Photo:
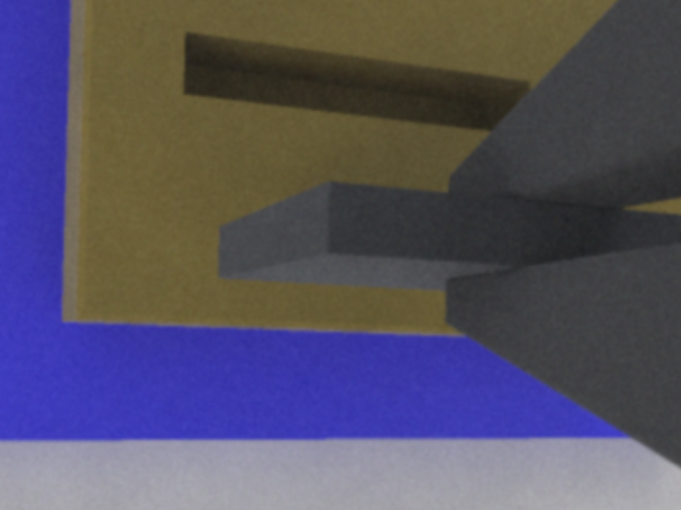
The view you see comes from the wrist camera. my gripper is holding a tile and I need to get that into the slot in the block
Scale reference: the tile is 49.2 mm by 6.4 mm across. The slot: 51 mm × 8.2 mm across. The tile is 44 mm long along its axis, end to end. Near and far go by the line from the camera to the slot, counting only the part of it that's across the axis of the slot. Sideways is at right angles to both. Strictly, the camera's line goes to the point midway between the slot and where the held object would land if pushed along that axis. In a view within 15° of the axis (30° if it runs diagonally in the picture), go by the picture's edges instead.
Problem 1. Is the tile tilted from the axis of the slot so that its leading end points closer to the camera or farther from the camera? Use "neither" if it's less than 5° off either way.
neither

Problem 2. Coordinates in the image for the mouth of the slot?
[368, 87]

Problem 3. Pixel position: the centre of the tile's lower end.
[402, 264]

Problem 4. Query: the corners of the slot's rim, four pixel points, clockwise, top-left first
[184, 31], [530, 81], [528, 136], [183, 94]

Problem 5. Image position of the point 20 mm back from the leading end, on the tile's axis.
[465, 253]

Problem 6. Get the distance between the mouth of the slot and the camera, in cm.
16.3 cm

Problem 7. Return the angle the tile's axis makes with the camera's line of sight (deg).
22

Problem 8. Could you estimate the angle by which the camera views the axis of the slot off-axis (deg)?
24

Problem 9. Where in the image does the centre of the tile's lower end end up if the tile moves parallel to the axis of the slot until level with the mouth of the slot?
[378, 268]
